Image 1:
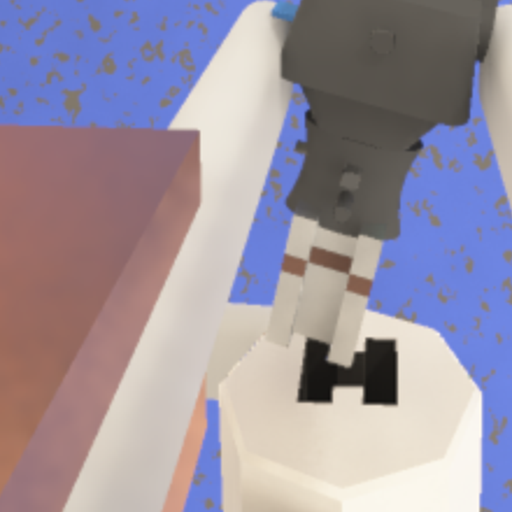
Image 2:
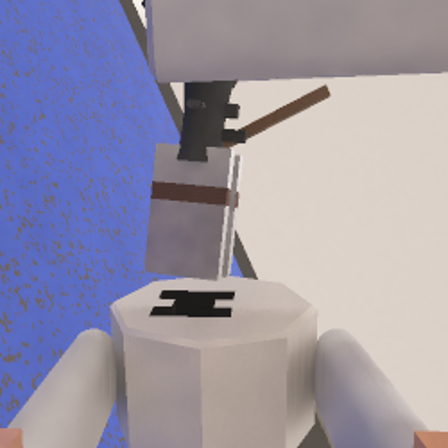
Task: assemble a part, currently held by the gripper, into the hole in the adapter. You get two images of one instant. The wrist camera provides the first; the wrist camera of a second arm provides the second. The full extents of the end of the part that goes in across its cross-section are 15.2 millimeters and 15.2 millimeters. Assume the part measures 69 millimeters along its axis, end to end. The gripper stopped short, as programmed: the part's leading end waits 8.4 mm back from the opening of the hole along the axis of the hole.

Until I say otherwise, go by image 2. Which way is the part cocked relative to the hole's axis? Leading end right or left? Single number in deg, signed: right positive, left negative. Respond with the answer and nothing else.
-7
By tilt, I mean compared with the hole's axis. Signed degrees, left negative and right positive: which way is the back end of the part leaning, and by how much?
+7°
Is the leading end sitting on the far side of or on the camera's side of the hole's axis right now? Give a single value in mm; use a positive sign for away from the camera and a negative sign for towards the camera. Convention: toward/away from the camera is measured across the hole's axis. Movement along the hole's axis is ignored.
-5.9
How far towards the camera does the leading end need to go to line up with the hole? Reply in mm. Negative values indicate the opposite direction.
-5.9
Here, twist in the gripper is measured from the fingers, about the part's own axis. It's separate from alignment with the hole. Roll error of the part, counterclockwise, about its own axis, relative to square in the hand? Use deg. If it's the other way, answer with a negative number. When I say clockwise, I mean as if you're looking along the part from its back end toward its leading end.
-7
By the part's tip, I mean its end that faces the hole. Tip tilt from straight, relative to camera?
12° toward the camera.
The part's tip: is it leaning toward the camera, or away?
toward
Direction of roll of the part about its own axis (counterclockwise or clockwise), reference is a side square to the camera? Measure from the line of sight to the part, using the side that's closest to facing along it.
Clockwise
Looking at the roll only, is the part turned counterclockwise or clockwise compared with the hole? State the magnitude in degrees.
6 degrees clockwise
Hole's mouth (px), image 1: (349, 368)
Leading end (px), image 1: (316, 324)
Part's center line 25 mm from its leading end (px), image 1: (344, 206)
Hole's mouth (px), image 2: (194, 303)
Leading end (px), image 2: (188, 274)
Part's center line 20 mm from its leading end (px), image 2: (198, 179)
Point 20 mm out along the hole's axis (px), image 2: (191, 214)
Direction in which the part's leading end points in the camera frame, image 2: [-0.10, 0.99, 0.08]
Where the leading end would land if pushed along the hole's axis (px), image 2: (189, 312)
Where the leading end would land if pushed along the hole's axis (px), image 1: (316, 367)
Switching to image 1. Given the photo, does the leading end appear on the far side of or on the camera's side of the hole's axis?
Far side
